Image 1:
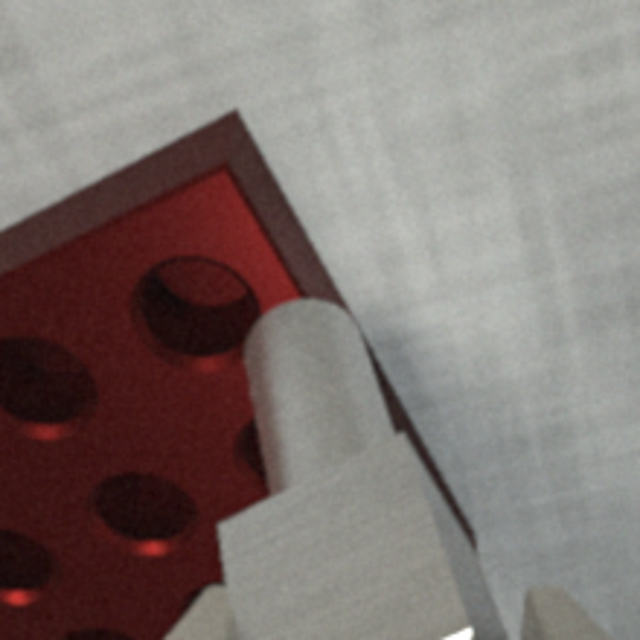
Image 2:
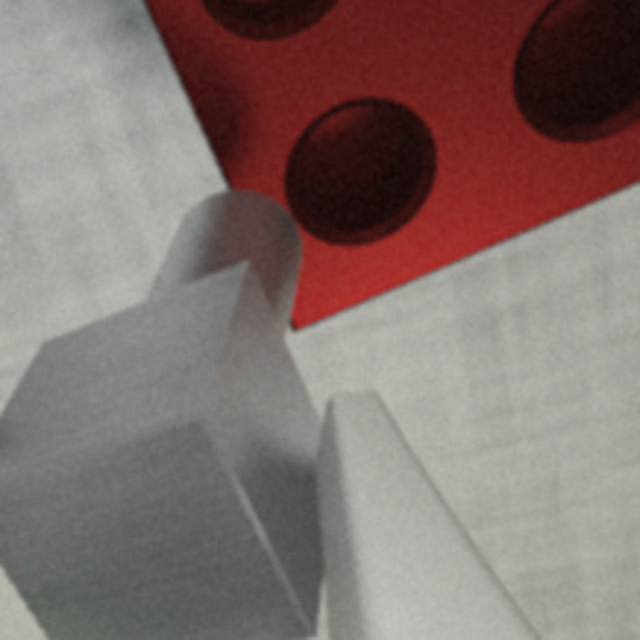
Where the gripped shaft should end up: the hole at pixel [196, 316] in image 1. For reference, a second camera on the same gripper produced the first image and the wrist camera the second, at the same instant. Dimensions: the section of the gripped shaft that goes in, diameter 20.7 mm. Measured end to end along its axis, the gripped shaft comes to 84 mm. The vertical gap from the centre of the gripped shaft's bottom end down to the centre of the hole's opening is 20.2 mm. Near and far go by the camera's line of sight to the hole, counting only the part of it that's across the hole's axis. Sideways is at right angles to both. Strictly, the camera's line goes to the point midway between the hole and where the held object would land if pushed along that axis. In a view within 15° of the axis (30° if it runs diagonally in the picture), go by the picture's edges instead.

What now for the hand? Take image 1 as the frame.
Swing the gripped shaft's back end 10° to the left, pivoting on its tip. Shift the gripped shaft 20.3 mm to the left and 9.1 mm away from the viewer. Then guide it straight in.
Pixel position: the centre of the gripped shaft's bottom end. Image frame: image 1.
(304, 352)
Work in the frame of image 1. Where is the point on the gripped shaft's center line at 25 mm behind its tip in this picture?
(327, 440)
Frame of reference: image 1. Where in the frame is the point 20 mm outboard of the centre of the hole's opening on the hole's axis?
(185, 377)
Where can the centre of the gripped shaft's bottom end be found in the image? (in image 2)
(236, 253)
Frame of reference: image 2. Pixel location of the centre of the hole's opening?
(359, 175)
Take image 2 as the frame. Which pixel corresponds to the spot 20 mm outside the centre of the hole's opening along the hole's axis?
(378, 216)
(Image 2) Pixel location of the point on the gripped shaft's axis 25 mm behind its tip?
(215, 319)
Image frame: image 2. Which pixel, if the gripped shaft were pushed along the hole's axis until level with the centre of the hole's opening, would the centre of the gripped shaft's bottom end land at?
(230, 209)
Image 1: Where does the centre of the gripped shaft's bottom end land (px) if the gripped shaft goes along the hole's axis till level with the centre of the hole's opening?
(307, 290)
